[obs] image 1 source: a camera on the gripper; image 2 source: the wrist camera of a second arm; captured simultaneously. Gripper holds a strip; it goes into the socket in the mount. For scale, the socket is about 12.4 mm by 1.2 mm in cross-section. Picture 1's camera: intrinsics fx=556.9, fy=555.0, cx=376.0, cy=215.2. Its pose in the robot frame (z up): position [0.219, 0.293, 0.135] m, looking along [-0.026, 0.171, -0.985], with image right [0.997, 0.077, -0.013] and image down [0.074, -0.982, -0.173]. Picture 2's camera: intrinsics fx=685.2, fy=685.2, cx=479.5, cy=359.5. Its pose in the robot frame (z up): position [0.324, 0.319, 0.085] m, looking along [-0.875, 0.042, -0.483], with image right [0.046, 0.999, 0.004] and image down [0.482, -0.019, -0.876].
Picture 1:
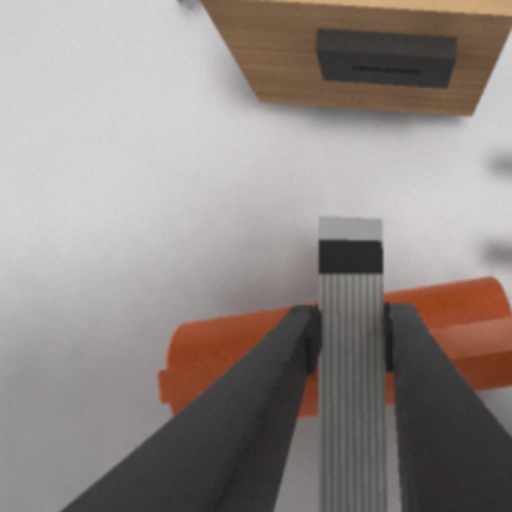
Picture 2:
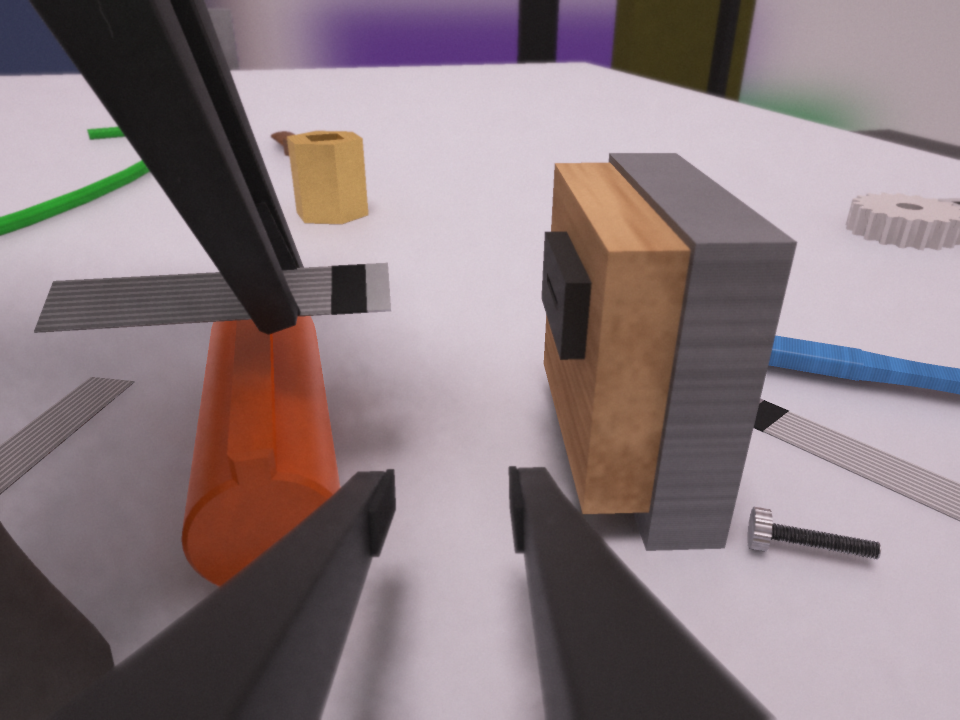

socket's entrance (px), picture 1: [385, 70]
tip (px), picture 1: [351, 217]
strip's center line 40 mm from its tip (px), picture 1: [353, 456]
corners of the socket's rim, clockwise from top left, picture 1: [351, 66], [419, 71], [418, 74], [352, 69]
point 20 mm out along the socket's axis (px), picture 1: [376, 175]
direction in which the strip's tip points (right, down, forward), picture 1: [-0.02, -0.99, 0.17]
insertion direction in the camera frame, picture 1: [0.08, -0.98, 0.17]
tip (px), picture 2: [389, 286]
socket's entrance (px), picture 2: [551, 291]
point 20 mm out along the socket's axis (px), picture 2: [435, 293]
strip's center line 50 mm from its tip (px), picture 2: [86, 303]
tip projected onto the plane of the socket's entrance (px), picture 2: [548, 283]
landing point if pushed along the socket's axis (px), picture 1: [363, 69]
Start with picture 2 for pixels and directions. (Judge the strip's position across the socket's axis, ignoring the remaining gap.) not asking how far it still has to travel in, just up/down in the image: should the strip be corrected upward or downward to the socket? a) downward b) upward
a
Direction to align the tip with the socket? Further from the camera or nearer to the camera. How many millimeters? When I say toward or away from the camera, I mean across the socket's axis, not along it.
nearer, 3.8 mm
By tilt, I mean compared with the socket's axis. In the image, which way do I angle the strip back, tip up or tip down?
Tip down
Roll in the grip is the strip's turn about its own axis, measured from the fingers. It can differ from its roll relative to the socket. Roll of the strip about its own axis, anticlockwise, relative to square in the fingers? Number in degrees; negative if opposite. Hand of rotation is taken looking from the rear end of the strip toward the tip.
-21
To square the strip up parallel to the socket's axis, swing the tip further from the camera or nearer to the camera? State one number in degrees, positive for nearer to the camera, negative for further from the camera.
5
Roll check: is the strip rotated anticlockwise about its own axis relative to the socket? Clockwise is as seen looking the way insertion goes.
no
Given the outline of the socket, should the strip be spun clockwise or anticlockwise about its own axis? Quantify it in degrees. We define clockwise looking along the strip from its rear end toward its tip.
anticlockwise, 21°
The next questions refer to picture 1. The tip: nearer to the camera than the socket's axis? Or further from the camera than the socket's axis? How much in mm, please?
further, 0.4 mm
